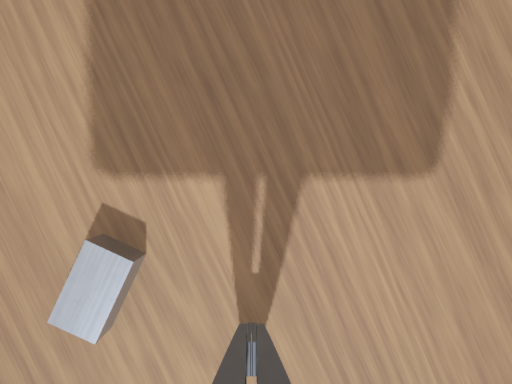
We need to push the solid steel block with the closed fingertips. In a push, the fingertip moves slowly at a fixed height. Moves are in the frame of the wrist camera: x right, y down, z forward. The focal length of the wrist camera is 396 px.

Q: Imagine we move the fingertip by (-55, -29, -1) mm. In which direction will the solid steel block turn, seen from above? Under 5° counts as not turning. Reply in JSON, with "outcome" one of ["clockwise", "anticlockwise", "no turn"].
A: {"outcome": "anticlockwise"}

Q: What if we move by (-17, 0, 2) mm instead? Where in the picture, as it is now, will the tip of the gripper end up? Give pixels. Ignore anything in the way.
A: (211, 336)

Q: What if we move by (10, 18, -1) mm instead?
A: (276, 381)

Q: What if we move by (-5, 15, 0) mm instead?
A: (238, 373)
